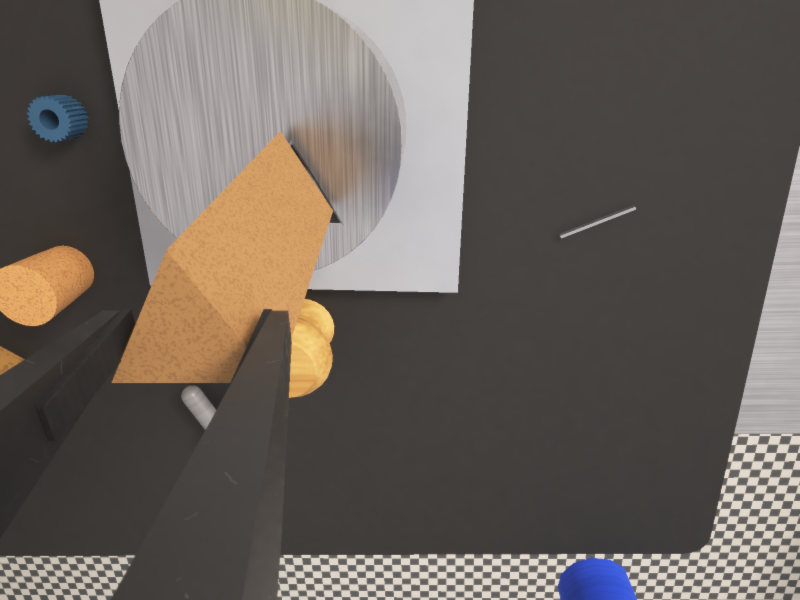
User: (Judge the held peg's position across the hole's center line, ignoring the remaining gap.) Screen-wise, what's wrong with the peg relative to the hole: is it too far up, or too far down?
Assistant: It's too far up on the screen.
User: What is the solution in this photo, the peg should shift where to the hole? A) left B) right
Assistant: B
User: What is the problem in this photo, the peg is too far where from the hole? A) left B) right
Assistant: A
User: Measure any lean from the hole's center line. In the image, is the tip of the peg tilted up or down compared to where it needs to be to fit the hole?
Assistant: up
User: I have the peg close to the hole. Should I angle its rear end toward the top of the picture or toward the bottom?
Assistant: Top
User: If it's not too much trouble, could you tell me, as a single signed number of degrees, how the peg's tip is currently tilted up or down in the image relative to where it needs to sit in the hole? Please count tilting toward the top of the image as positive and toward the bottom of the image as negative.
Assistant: +5°
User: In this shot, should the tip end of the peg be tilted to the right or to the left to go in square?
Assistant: It should be tilted to the right.
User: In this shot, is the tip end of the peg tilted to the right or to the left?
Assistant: It's tilted to the left.
